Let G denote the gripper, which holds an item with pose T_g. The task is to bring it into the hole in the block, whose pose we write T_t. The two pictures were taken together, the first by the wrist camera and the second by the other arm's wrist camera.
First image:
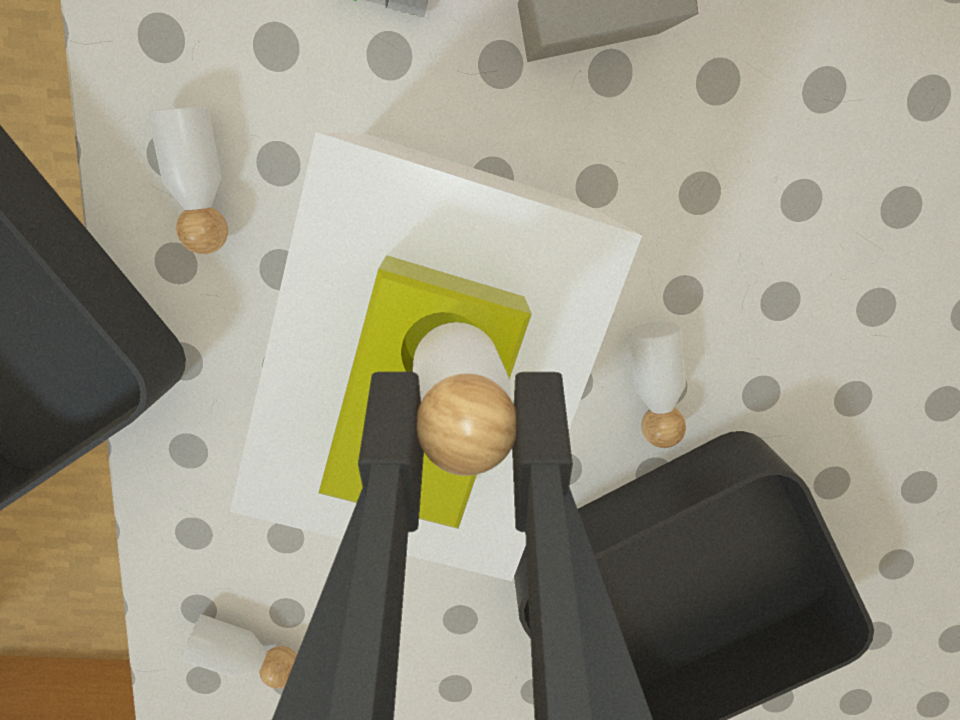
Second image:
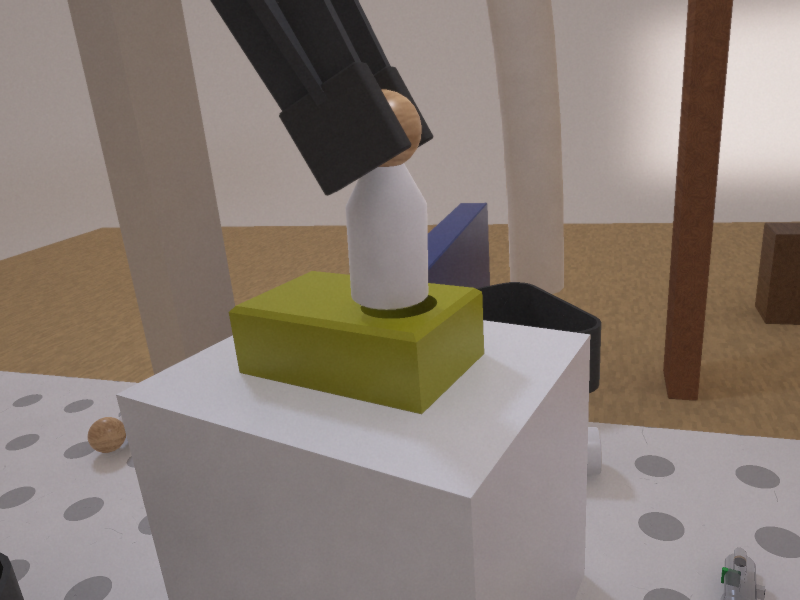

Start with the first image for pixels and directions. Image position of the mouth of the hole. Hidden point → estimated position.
(443, 353)

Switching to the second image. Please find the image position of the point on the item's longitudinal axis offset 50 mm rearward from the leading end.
(383, 124)

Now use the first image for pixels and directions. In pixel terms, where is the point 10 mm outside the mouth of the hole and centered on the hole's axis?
(443, 365)

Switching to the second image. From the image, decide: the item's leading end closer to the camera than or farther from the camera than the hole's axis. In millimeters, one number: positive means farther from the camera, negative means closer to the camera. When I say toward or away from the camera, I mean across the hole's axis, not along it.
-3

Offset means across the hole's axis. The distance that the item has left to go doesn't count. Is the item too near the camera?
Yes

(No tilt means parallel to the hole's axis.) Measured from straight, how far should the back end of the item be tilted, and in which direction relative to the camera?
4°, away from the camera

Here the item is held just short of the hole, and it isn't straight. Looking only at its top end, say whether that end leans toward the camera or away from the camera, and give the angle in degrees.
Toward the camera, 4°

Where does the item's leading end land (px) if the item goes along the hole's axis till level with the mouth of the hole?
(391, 308)

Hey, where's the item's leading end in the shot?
(389, 294)

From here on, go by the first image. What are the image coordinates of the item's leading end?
(456, 364)

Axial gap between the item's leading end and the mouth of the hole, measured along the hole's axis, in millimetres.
4 mm

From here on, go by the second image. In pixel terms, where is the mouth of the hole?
(398, 304)

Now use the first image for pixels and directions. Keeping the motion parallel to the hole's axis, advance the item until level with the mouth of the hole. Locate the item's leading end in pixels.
(456, 359)

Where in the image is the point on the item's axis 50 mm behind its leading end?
(467, 426)
